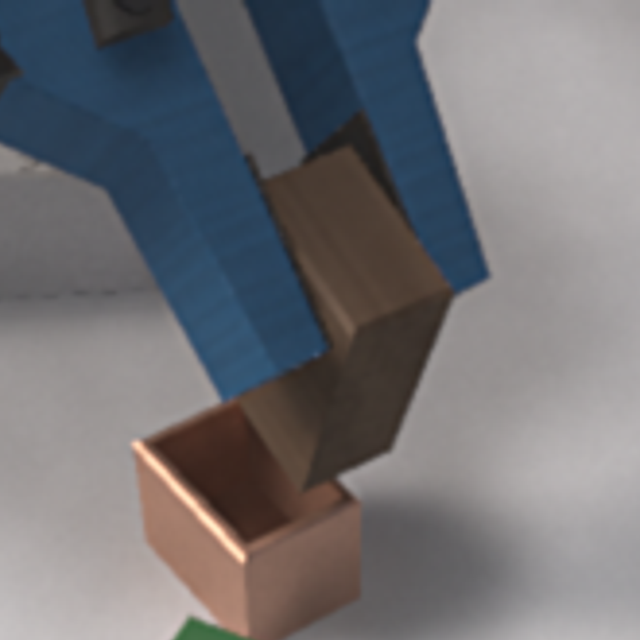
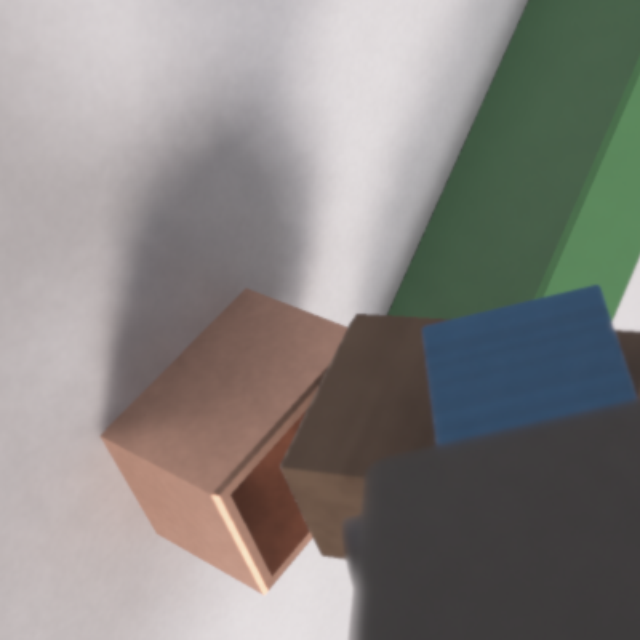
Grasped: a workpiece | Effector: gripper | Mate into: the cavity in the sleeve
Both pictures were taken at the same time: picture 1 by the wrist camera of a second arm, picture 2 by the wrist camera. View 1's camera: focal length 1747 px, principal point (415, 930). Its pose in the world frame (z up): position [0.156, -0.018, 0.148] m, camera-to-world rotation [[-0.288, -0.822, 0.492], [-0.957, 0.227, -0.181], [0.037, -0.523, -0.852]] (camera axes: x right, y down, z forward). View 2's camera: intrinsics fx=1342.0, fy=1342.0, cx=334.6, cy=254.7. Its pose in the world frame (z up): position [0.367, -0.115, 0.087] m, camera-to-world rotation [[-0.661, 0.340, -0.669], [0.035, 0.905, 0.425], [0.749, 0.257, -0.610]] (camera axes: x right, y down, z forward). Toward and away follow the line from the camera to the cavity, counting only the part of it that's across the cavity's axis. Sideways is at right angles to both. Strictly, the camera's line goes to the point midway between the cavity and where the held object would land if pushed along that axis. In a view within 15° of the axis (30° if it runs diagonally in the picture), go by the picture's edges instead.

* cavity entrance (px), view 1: (246, 469)
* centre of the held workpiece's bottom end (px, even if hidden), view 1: (300, 409)
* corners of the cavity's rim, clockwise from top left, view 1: (150, 443), (245, 398), (343, 496), (246, 546)
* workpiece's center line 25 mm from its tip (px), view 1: (347, 253)
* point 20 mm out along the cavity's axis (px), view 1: (236, 314)
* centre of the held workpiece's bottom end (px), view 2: (333, 431)
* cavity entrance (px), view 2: (314, 464)
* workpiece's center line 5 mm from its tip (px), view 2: (386, 437)
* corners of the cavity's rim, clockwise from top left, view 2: (357, 353), (388, 438), (271, 577), (230, 494)
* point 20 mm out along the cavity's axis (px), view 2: (493, 549)
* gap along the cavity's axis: 4.7 mm
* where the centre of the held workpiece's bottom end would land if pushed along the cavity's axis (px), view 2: (293, 413)
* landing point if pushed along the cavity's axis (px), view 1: (301, 443)

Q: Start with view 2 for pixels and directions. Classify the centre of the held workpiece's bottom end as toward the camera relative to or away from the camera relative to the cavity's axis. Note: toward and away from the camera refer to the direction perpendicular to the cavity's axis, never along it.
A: toward

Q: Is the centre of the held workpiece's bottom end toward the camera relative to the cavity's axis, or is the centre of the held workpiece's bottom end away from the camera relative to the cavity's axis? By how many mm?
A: toward, 6.2 mm

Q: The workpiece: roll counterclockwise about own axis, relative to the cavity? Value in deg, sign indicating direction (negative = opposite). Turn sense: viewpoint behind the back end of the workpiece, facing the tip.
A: -1

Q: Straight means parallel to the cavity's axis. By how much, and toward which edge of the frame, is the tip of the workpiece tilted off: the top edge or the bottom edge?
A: 16° toward the bottom edge

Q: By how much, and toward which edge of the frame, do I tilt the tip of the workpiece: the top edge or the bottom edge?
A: 16° toward the top edge

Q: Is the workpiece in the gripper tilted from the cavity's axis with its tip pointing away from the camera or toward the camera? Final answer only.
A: toward

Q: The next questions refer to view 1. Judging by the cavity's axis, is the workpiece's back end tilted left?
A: no

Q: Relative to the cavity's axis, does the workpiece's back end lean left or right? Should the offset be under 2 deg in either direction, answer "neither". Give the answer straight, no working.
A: right

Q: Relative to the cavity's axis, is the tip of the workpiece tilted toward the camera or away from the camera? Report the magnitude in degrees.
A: away, 15 deg

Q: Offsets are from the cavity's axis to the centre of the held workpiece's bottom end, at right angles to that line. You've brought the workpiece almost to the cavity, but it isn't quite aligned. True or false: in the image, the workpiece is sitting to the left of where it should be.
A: False
